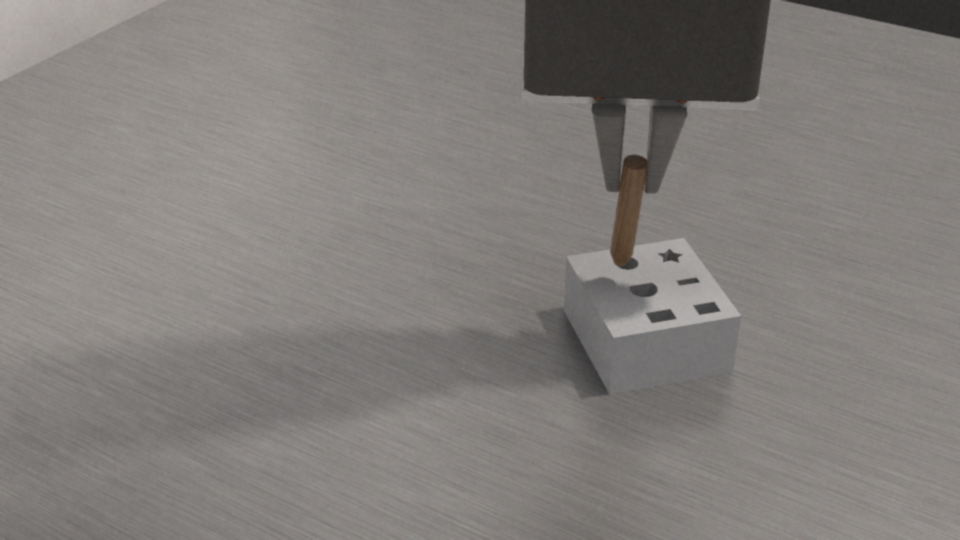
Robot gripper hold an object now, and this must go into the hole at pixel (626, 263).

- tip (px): (619, 262)
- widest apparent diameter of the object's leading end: 13 px
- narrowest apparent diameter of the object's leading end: 8 px
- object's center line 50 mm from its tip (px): (633, 176)
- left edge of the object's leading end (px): (613, 261)
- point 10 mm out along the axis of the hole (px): (628, 245)
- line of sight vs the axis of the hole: 56°

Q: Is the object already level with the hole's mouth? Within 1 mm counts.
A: no
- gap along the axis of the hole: 0.011 m
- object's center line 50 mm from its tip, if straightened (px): (626, 167)
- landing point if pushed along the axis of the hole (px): (618, 281)

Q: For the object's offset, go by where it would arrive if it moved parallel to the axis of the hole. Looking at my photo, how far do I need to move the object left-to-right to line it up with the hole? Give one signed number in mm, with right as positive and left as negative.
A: +3 mm

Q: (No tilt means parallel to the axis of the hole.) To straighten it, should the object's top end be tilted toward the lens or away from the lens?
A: Away from the lens, 8 degrees.

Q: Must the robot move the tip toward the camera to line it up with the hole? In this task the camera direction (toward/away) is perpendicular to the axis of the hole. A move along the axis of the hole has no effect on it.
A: no

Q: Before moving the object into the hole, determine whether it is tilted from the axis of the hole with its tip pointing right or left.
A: left

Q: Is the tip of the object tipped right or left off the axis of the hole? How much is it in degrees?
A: left, 4°
